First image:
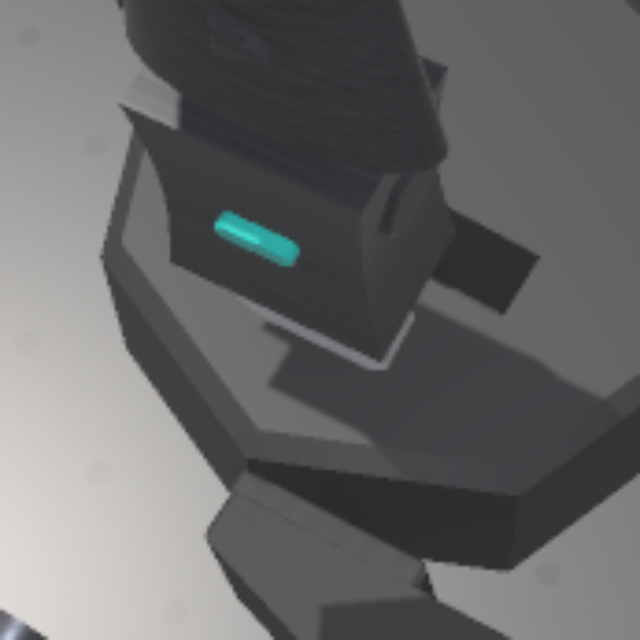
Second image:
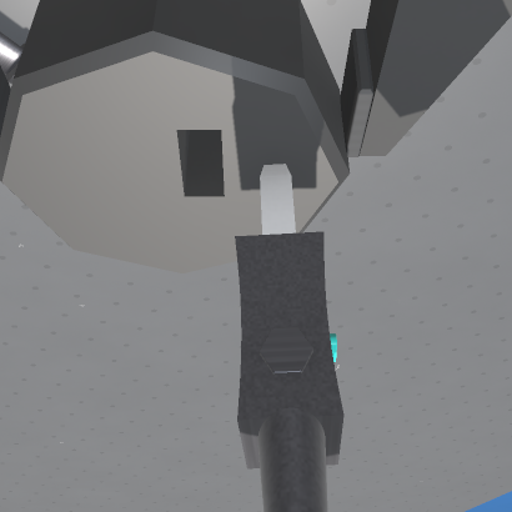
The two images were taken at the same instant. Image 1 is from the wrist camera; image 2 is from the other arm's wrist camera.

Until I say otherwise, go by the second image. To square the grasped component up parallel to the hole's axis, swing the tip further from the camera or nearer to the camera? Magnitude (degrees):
further, 2°

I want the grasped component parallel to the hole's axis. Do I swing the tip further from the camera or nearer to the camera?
further

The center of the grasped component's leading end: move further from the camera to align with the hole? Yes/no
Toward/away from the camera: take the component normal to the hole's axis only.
no

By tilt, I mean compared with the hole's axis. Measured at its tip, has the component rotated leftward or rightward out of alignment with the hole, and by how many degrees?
Leftward, 2°

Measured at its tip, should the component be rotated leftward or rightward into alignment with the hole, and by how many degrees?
Rightward, 2°

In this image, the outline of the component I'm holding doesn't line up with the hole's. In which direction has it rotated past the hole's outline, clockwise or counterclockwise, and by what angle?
Counterclockwise, 3°.

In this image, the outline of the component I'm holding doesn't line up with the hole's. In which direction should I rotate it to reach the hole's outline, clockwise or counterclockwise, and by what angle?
Clockwise, 3°.

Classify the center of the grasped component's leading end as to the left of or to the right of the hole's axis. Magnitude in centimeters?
right, 1.12 cm

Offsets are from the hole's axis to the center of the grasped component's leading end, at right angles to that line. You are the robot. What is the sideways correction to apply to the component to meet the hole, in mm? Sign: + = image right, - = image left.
-11.2 mm

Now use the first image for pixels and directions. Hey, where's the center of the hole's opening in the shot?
[440, 243]

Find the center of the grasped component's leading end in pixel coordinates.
[328, 327]

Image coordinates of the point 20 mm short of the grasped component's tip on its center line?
[307, 215]

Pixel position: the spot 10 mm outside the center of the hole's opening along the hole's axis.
[442, 186]

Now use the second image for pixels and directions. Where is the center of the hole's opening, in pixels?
[201, 165]

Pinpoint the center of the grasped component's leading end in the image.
[275, 184]

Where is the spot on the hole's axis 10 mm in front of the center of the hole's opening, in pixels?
[198, 218]

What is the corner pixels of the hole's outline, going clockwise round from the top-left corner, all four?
[176, 130], [221, 130], [224, 196], [184, 196]

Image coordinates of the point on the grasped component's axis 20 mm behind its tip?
[282, 301]

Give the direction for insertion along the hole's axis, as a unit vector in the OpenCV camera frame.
[0.00, -0.74, 0.67]

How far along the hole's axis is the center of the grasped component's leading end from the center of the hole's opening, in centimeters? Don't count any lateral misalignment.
0.06 cm

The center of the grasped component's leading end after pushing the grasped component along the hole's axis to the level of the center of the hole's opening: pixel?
[275, 181]

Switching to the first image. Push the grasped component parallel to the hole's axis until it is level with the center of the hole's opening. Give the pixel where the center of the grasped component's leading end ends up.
[328, 330]

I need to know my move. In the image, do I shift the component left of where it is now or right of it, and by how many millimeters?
Right of it, 9.1 mm

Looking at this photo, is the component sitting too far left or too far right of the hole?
It's sitting too far left.
